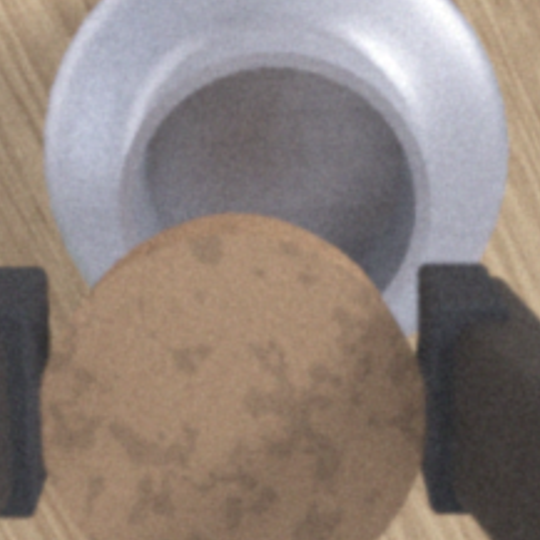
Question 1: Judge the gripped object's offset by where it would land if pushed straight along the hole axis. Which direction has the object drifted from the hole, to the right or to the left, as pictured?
It has drifted to the left.
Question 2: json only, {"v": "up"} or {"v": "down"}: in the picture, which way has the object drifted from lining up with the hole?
{"v": "down"}
